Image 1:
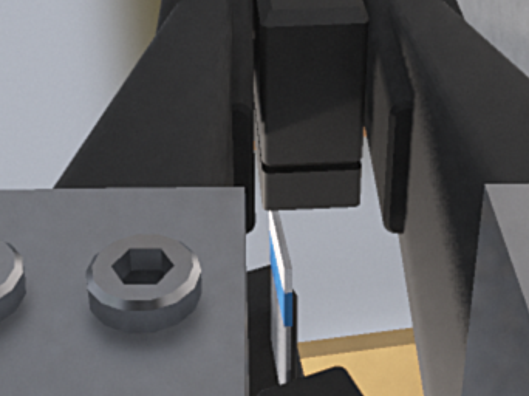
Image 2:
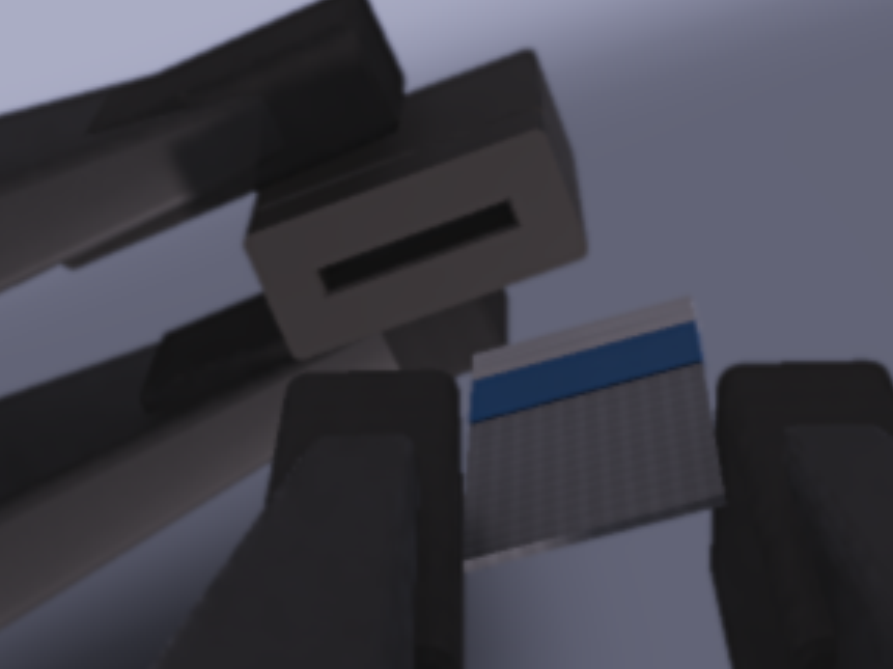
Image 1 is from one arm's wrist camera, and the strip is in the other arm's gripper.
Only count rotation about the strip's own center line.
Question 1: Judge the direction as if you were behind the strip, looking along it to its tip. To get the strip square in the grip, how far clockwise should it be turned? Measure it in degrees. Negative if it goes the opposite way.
16
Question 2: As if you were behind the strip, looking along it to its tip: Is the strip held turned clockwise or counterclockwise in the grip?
counterclockwise
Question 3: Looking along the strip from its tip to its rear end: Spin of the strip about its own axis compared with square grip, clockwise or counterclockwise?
clockwise
